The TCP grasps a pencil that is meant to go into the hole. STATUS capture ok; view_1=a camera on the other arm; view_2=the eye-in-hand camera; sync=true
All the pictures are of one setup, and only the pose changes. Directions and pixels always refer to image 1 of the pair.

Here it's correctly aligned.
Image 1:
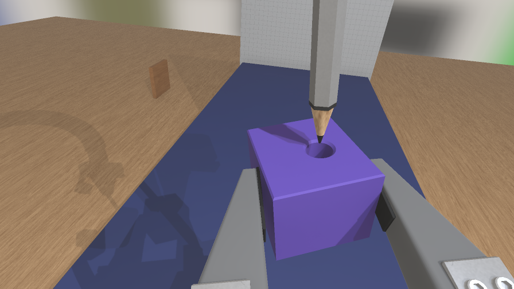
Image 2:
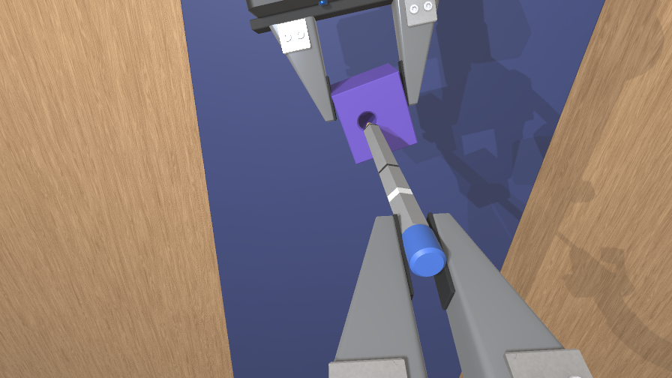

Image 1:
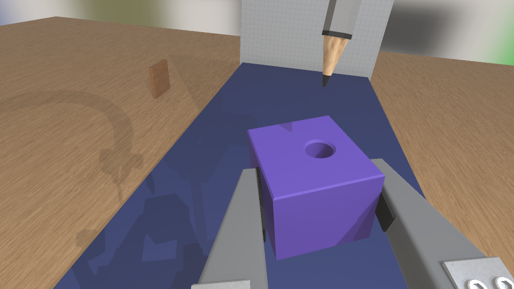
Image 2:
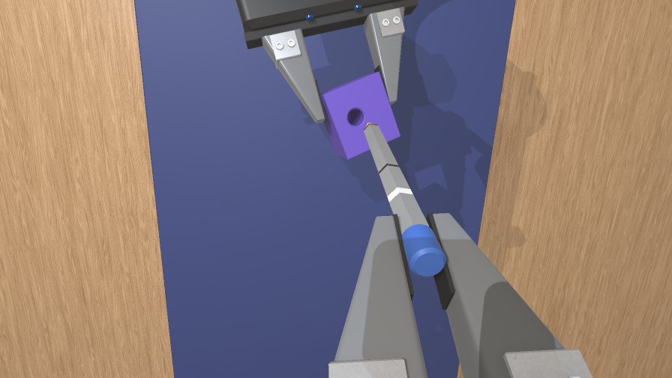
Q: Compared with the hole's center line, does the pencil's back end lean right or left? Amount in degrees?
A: 9.9° right

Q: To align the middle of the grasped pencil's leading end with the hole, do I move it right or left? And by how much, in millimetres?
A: 0.0 mm

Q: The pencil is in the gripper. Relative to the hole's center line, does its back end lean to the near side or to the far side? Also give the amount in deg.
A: 15.0° to the far side

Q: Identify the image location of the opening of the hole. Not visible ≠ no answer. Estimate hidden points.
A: [319, 148]

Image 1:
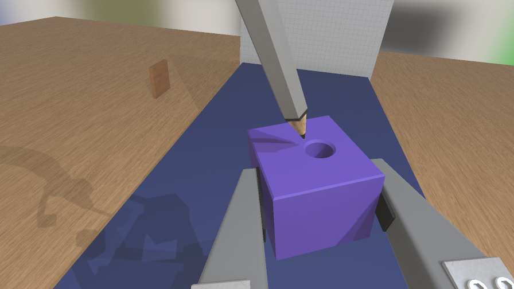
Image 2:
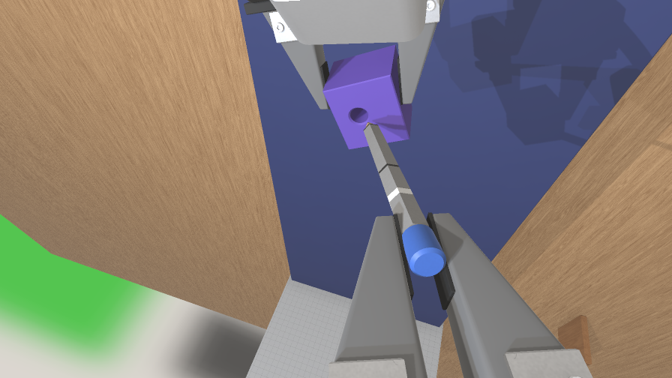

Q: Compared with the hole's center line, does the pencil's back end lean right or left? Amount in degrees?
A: 11.4° left

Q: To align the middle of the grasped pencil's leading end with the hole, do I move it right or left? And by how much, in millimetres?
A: 6.6 mm right

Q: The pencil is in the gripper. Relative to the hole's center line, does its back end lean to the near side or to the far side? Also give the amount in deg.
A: 22.4° to the near side

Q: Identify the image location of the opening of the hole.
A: [319, 148]
